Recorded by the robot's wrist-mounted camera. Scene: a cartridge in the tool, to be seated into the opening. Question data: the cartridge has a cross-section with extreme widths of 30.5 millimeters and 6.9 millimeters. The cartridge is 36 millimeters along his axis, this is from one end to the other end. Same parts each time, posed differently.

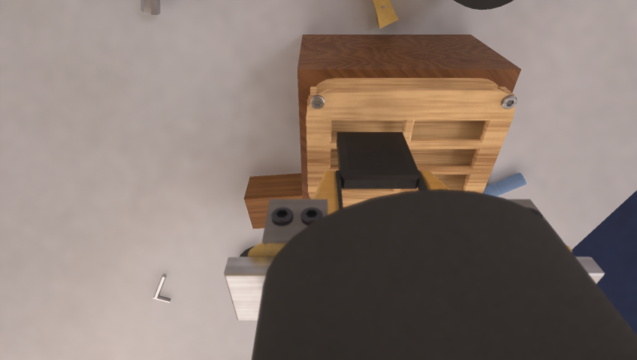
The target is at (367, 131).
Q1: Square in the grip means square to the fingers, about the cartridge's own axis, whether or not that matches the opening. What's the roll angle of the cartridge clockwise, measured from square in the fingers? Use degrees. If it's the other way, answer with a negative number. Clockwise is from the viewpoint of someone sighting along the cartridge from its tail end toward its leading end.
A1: 0

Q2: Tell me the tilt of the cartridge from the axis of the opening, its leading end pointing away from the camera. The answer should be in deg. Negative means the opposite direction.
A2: 0

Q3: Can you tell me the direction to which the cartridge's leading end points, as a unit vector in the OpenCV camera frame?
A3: [0.00, -0.61, 0.79]

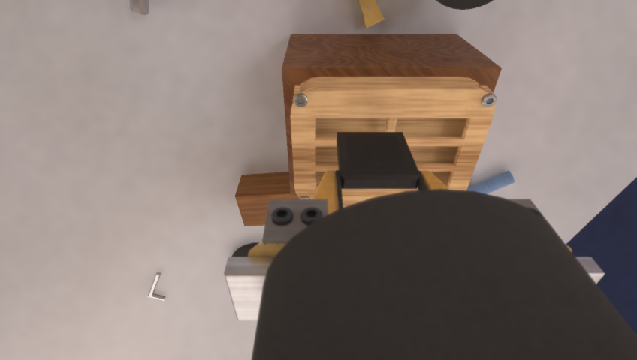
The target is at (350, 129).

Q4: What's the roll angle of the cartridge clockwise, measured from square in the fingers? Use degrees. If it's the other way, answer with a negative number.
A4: 0

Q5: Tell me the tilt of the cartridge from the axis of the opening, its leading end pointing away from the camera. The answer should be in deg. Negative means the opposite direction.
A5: 0

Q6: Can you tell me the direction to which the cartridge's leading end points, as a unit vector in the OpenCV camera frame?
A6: [0.00, -0.61, 0.79]
